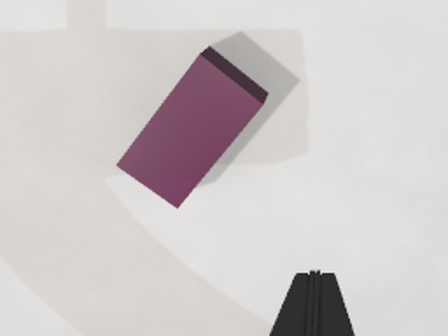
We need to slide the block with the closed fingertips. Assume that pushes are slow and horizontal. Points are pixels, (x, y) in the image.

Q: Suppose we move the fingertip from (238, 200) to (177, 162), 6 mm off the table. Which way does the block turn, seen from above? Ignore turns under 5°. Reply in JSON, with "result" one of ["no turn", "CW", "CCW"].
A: {"result": "CW"}

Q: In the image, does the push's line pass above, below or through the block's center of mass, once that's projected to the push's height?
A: Below it

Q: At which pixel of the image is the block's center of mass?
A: (193, 128)

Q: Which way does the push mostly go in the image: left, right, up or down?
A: left
